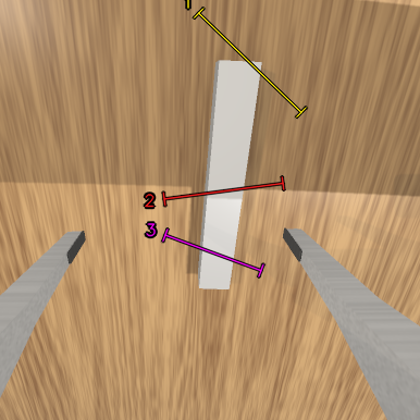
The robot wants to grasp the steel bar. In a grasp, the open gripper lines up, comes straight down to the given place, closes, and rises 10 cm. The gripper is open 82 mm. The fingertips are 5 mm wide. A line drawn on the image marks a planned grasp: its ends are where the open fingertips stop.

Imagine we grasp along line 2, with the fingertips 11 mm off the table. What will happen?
It's held firmly, and lifts cleanly.
